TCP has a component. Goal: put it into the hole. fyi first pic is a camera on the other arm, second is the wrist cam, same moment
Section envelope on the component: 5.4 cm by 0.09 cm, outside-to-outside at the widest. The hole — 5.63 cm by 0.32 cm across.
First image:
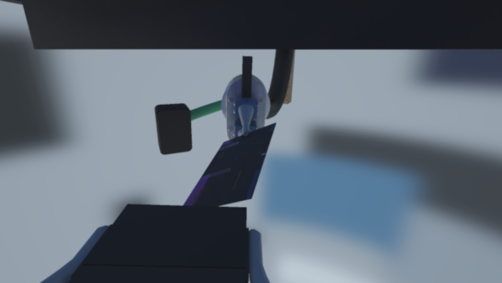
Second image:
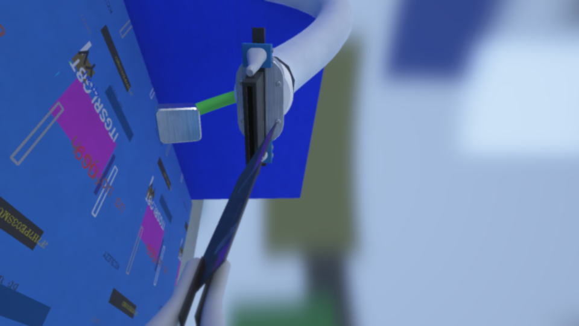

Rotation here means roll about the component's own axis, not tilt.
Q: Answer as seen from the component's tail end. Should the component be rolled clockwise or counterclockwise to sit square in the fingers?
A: counterclockwise

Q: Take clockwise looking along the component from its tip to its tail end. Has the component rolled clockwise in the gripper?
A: no

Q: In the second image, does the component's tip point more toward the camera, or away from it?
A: away

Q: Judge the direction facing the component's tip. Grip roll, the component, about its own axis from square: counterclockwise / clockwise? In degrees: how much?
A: 29° counterclockwise

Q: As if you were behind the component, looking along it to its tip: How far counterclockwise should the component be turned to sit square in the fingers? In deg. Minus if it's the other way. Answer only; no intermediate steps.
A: 29
